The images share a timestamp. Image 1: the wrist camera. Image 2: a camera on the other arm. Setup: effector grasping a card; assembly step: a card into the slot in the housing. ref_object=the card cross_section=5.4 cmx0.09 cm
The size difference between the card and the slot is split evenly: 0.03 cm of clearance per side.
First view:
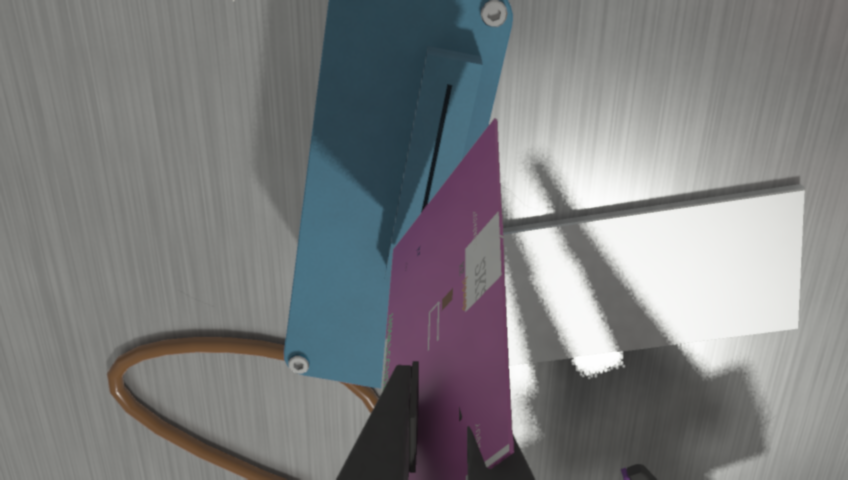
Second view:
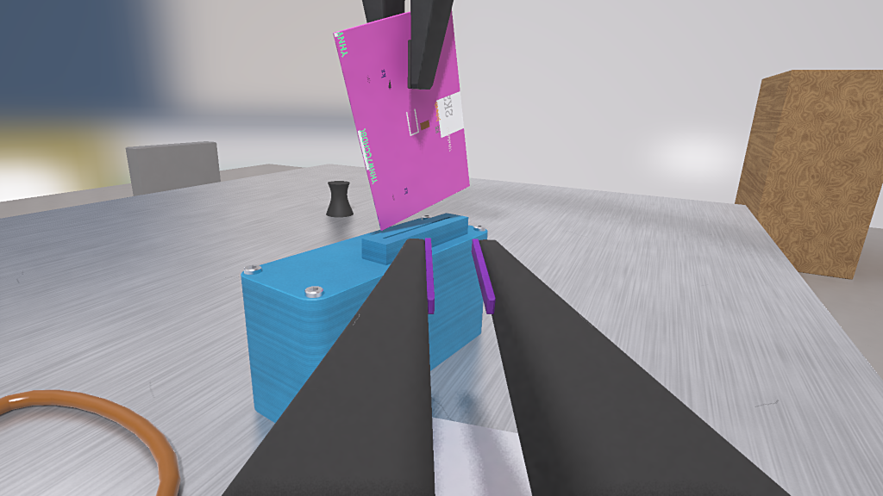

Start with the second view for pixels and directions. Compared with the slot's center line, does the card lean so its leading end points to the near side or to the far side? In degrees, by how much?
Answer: far side, 18°
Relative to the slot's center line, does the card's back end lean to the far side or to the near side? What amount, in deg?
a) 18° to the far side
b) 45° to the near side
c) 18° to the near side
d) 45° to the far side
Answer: c
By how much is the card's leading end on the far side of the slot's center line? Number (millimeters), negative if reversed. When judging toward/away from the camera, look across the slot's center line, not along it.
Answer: 0.1
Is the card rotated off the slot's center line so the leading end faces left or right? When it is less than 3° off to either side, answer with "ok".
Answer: right
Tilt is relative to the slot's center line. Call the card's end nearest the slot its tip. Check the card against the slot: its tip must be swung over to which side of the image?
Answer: Left
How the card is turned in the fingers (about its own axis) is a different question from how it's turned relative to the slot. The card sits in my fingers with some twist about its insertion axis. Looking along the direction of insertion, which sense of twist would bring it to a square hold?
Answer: Counterclockwise
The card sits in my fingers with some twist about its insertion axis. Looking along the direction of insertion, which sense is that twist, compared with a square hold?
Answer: Clockwise
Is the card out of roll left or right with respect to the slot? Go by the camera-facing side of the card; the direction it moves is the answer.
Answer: left
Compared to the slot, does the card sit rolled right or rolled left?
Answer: left
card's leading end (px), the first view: (440, 189)
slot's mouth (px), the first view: (430, 180)
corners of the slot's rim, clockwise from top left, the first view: (446, 87), (451, 88), (415, 264), (410, 263)
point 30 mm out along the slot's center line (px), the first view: (427, 228)
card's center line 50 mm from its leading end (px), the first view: (435, 349)
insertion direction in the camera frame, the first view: [0.03, -0.45, 0.89]
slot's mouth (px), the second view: (420, 226)
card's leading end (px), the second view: (427, 207)
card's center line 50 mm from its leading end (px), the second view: (410, 107)
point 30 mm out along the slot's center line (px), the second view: (421, 165)
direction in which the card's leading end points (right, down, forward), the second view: [0.13, 0.80, 0.58]
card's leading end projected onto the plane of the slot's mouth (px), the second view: (427, 226)
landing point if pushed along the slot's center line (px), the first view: (440, 175)
